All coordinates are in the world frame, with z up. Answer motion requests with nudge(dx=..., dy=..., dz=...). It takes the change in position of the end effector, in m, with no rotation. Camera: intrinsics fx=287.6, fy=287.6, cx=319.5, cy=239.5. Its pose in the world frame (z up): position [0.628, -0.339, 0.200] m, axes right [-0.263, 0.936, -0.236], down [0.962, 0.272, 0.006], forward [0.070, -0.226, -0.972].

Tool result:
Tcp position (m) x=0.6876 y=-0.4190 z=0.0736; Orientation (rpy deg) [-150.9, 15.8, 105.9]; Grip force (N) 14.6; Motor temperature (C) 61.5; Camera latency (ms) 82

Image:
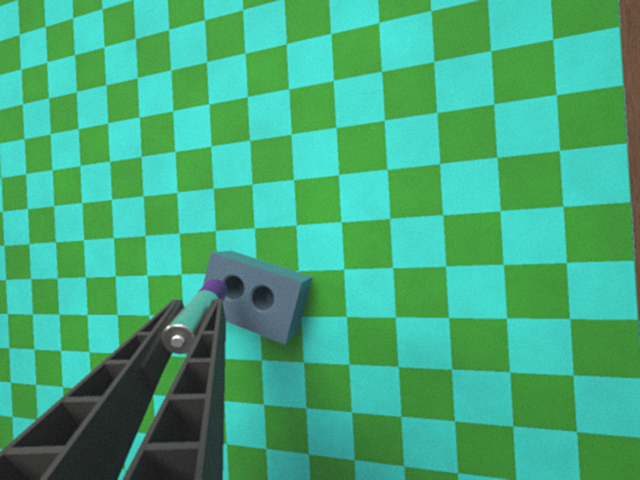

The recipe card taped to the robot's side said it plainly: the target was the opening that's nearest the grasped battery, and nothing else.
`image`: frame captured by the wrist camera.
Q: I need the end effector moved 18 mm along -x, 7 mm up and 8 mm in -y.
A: nudge(dx=-0.0180, dy=-0.0080, dz=0.0070)
